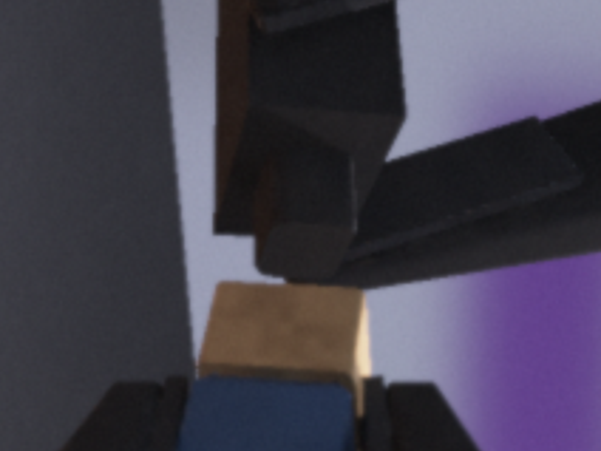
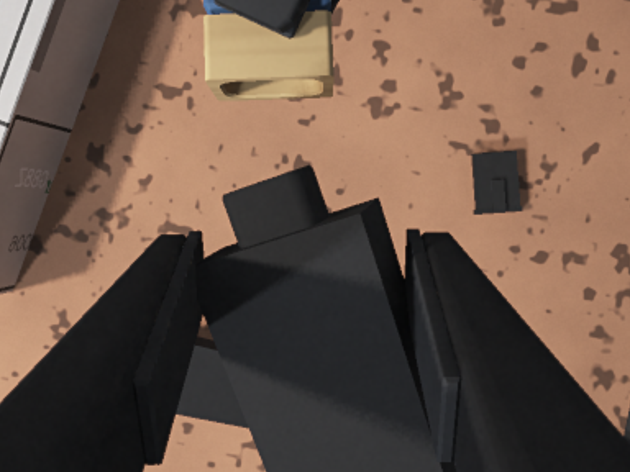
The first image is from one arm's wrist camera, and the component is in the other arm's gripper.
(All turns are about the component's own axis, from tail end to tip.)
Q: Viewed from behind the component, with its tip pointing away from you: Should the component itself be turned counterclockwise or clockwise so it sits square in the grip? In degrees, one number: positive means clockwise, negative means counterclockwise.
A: 15

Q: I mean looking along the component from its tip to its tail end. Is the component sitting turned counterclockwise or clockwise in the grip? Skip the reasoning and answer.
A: clockwise

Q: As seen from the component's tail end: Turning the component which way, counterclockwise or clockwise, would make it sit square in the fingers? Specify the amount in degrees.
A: clockwise, 15°
